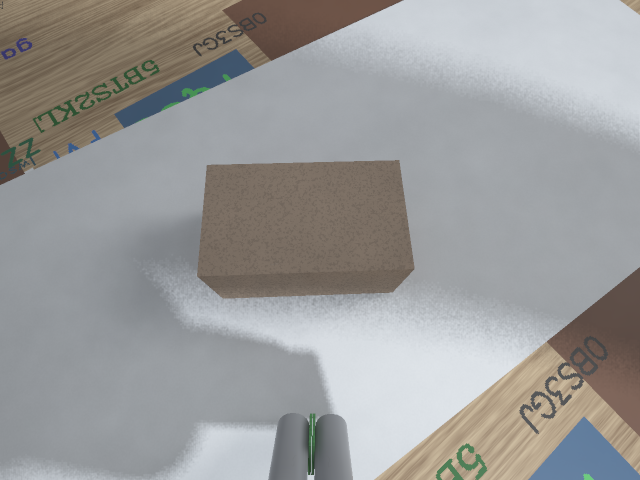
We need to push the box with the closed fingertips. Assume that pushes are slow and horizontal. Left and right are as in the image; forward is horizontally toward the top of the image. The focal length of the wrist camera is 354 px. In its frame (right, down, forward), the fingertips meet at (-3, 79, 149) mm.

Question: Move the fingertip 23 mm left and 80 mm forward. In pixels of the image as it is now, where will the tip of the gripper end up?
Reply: (267, 247)

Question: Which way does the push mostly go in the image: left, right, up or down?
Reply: up

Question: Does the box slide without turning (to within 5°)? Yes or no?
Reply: No

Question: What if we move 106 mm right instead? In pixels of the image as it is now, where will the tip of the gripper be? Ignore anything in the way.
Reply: (560, 426)
